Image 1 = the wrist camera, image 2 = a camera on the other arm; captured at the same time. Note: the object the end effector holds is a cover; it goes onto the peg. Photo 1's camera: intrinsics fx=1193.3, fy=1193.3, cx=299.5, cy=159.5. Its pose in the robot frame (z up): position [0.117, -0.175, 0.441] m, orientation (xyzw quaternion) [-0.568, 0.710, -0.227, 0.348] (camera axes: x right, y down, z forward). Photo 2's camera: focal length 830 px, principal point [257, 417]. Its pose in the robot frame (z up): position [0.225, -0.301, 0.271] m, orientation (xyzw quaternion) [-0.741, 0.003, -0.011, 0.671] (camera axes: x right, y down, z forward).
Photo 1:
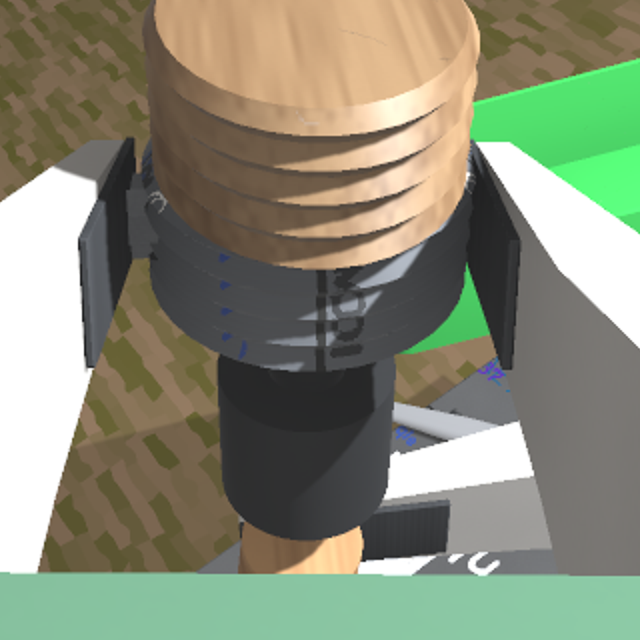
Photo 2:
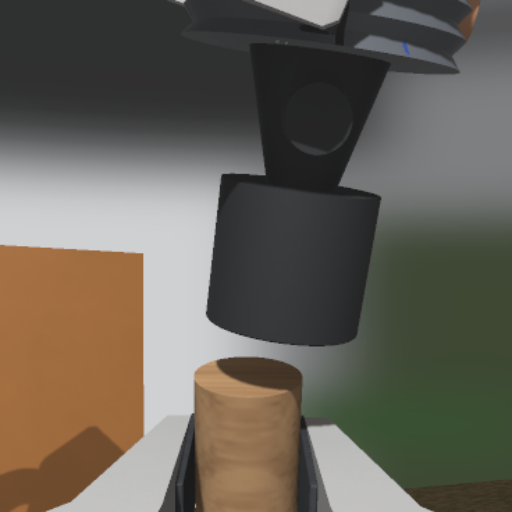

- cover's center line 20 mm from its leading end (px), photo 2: [297, 213]
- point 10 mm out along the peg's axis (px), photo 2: [249, 325]
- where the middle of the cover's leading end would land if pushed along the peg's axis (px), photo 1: [299, 508]
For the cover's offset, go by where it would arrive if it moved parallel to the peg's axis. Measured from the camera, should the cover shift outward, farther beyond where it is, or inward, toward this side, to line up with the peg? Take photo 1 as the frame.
Inward
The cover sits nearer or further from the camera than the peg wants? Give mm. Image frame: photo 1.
Further, 5.8 mm.
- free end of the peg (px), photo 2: [248, 375]
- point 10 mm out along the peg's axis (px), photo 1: [308, 505]
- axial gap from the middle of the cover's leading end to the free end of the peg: 10.3 mm
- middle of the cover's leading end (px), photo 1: [305, 473]
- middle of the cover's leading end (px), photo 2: [281, 324]
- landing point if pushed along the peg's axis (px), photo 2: [279, 376]
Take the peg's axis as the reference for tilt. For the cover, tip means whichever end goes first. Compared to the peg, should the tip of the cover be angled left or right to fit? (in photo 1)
Left.
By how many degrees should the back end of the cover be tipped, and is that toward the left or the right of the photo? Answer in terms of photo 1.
6°, toward the right.
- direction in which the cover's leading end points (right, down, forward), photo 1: [0.00, 0.83, 0.56]
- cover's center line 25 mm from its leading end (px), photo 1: [306, 364]
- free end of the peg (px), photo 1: [302, 539]
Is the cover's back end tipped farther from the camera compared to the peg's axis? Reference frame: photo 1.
yes
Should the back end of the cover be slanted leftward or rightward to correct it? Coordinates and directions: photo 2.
It should be slanted leftward.
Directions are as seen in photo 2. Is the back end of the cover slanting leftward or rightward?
It slants rightward.
